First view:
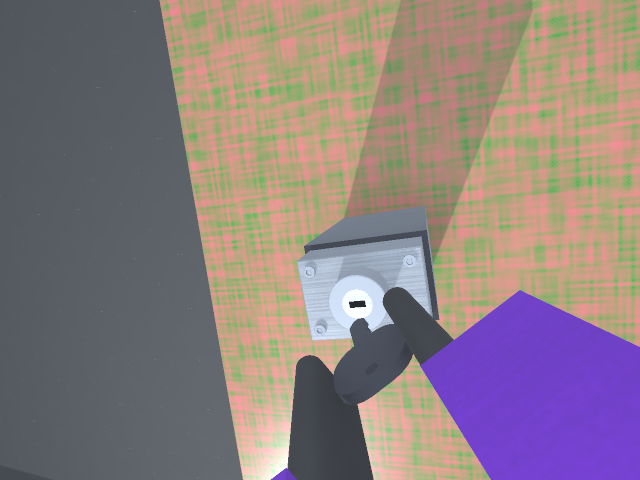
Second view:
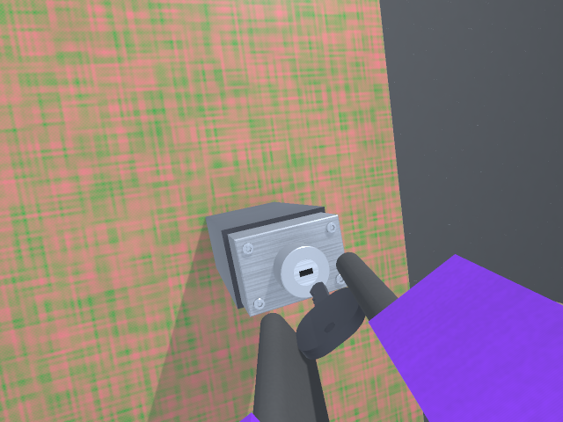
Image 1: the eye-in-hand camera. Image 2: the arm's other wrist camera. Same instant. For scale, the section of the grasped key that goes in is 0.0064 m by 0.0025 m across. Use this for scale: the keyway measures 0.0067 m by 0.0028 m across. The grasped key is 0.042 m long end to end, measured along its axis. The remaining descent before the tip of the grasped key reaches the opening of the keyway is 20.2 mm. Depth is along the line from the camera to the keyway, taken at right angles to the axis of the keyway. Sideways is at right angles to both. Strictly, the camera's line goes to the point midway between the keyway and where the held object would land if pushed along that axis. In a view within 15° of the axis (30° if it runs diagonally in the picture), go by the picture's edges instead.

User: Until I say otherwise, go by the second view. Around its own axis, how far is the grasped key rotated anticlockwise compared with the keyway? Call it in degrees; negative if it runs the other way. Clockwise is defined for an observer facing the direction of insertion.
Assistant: 29

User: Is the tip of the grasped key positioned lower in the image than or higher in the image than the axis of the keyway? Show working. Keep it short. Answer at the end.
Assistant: Tip at (316,286), keyway at (306,272)
Gap along the axis ≈ 20.2 mm
Pushed straight in, it lands at (299,274)
Its miss has a component of 1.8 px toward the bottom of the picture
Scale that way ≈ 2.15 px/mm
Offset = 1.8 / 2.15 = 0.8 mm
Final answer: lower

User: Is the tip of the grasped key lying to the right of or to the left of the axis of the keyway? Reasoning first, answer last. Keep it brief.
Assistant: Tip at (316,286), keyway at (306,272)
Gap along the axis ≈ 20.2 mm
Pushed straight in, it lands at (299,274)
Its miss has a component of 6.9 px to the left
Scale that way ≈ 2.04 px/mm
Offset = 6.9 / 2.04 = 3.4 mm
Final answer: left

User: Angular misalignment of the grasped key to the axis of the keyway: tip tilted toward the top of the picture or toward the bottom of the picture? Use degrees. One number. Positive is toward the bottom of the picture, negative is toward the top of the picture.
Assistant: -4
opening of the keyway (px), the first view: (357,304)
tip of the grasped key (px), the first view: (357,323)
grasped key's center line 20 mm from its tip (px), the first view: (365,345)
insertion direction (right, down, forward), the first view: [0.26, -0.18, 0.95]
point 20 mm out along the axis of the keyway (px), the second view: (324,283)
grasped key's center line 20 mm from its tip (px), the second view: (324,307)
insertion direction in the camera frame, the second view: [-0.30, -0.04, 0.95]
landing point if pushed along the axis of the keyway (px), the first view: (365,303)
